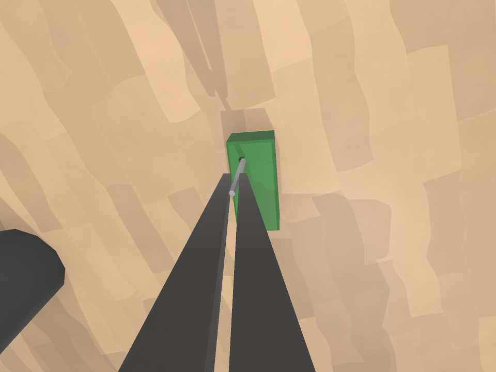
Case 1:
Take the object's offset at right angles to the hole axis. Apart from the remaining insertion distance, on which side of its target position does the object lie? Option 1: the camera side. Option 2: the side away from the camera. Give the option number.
1

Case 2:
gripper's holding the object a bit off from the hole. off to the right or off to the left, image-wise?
to the right

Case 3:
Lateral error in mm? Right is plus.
1.0 mm
